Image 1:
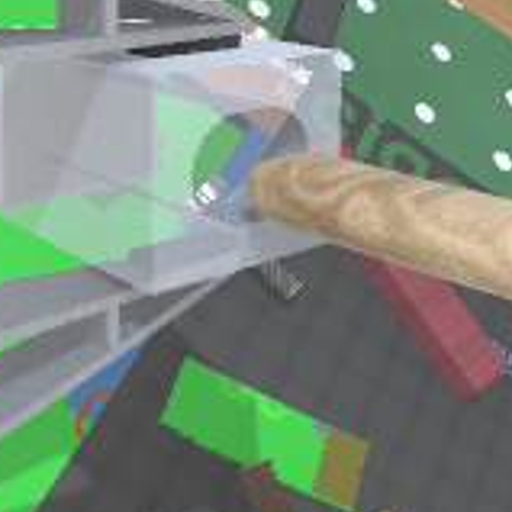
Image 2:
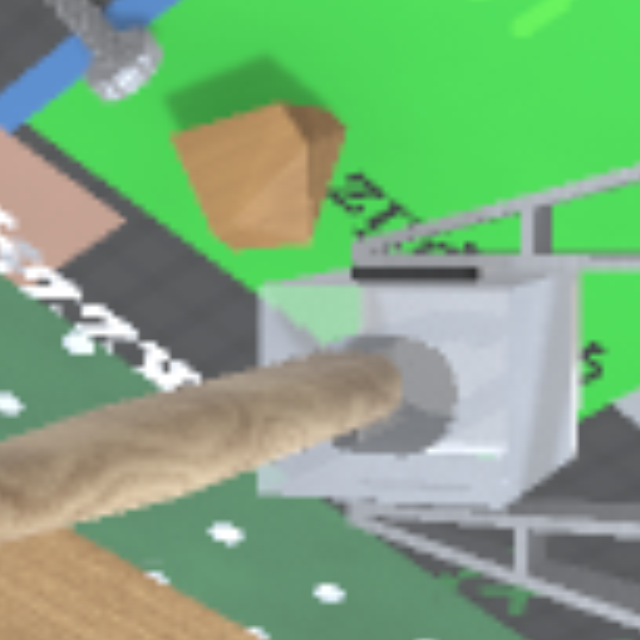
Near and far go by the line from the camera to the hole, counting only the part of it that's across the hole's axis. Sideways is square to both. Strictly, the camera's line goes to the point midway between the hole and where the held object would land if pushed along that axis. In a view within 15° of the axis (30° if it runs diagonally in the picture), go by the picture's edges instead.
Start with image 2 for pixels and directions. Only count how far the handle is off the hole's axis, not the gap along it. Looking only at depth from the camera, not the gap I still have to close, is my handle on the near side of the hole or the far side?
It's on the far side.

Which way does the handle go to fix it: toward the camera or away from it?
Toward the camera, 1.2 mm.

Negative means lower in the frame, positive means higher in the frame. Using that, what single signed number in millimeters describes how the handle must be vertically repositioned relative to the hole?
-2.2 mm

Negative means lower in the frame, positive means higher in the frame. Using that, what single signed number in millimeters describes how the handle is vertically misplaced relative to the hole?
+2.2 mm
